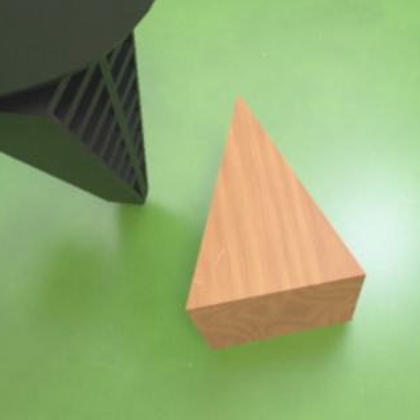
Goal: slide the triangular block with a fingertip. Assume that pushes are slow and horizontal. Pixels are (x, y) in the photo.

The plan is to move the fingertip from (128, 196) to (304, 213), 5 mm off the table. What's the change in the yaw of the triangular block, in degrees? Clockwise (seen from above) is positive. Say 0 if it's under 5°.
52
